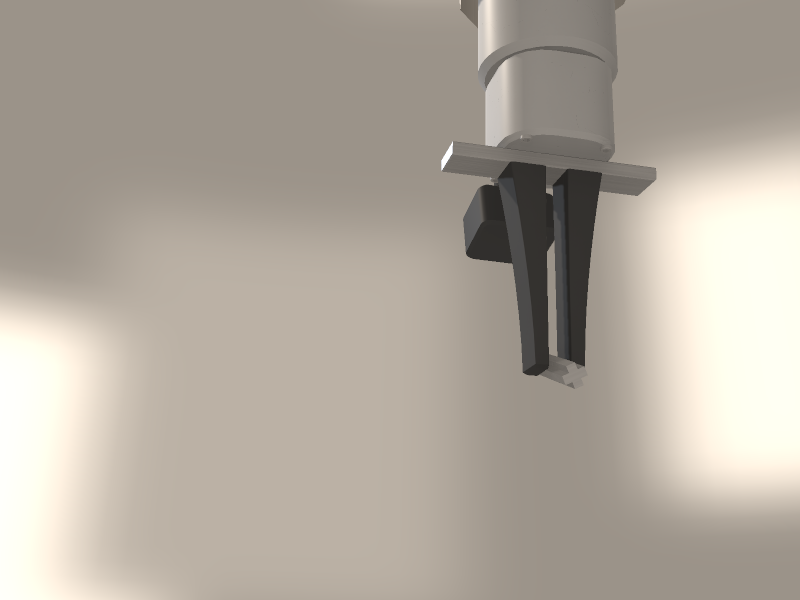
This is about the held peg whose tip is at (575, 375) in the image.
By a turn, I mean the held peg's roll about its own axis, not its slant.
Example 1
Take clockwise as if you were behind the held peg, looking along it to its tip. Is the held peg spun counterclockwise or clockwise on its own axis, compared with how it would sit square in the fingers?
clockwise
